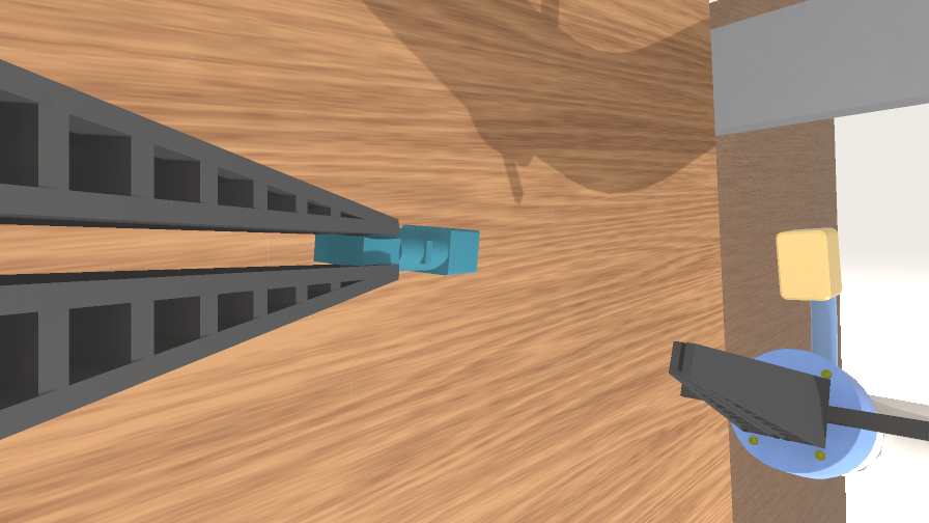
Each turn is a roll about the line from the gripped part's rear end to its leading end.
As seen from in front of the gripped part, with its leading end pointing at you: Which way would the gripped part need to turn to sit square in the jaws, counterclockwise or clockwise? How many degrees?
clockwise, 5°
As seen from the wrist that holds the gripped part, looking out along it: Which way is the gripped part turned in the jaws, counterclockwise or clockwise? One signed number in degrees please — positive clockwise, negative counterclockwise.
5
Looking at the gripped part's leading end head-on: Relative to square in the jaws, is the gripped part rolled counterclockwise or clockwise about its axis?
counterclockwise
